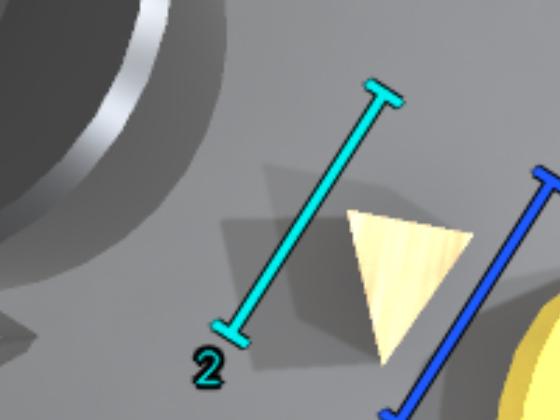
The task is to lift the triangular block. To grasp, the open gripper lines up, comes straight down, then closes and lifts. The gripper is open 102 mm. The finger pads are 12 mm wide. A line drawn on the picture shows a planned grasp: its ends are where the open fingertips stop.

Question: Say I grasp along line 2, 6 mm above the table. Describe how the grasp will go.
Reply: The fingers miss it, and close on air.
